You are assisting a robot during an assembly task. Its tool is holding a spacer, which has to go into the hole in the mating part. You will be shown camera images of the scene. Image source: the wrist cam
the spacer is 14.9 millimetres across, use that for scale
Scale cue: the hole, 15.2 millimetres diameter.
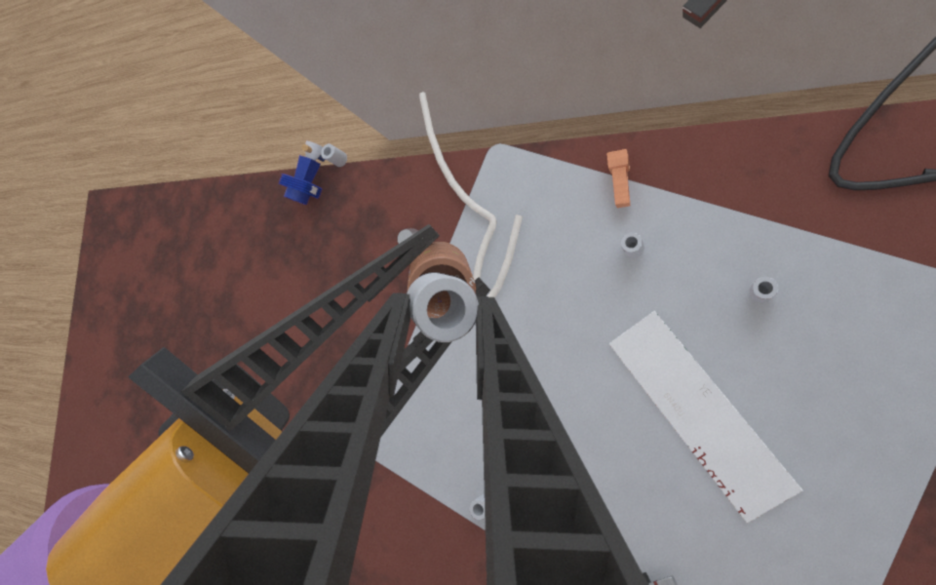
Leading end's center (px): (434, 301)
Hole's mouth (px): (441, 290)
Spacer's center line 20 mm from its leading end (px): (445, 308)
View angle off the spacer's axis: 9°
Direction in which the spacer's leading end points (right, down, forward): [-0.18, -0.06, 0.98]
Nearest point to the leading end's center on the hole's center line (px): (443, 304)
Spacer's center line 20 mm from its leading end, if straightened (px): (435, 327)
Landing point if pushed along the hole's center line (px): (433, 287)
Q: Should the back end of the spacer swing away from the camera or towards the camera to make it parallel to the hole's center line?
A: Away
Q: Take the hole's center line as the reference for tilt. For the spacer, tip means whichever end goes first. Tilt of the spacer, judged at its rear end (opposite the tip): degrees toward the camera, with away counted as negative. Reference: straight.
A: 12°
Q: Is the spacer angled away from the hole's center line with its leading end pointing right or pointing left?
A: Left
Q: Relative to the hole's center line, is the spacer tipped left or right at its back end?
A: Right
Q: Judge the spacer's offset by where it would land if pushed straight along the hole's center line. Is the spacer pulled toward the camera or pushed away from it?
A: pulled
